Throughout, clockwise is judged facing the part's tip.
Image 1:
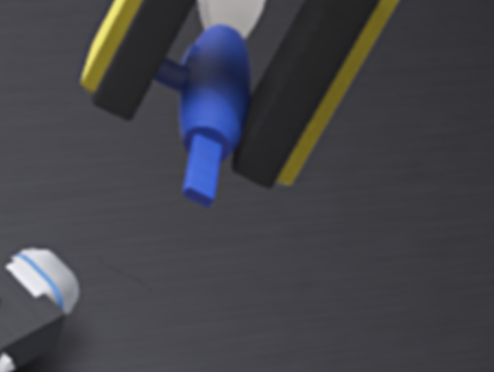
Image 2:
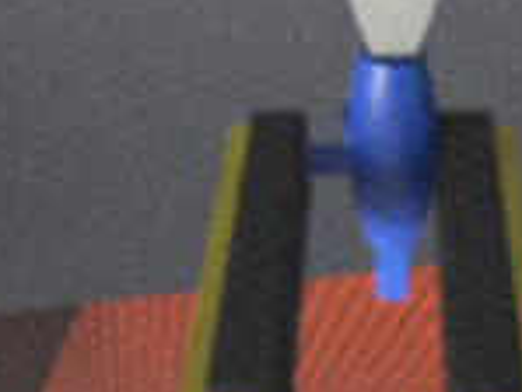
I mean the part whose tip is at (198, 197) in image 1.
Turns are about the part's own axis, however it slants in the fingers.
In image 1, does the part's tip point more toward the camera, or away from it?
toward
